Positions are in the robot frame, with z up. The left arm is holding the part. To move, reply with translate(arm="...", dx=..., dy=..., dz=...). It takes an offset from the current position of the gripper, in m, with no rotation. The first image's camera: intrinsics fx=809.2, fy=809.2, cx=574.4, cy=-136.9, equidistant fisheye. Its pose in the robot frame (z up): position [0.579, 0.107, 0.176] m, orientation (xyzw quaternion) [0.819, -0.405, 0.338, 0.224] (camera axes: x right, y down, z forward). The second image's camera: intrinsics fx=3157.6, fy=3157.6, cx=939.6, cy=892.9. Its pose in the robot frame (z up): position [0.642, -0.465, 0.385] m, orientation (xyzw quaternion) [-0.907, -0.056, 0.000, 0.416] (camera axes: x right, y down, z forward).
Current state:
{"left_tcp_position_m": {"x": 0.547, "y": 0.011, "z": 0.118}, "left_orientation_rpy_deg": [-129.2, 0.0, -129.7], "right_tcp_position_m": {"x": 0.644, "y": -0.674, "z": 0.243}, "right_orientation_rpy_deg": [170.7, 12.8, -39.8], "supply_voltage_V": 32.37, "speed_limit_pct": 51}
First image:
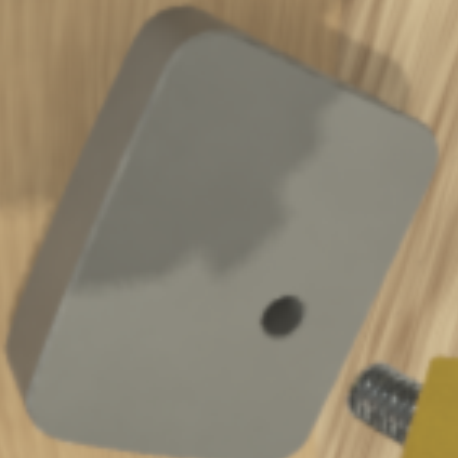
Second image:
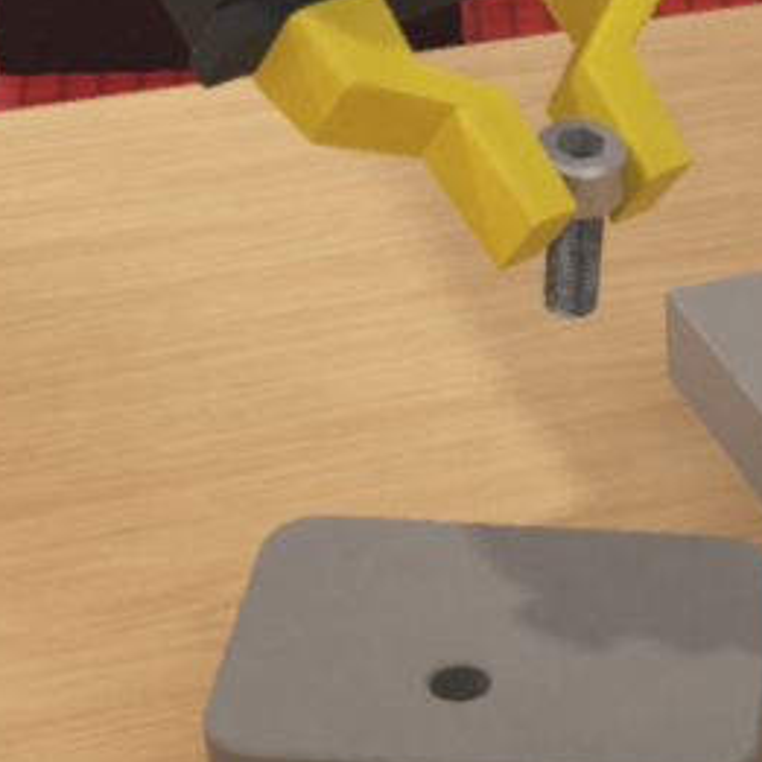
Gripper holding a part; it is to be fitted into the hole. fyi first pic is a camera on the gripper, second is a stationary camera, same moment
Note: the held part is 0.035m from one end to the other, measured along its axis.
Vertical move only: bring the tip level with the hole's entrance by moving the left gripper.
translate(arm="left", dx=0.000, dy=0.000, dz=-0.061)
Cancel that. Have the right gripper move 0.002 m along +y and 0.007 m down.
translate(arm="right", dx=0.000, dy=0.002, dz=-0.007)
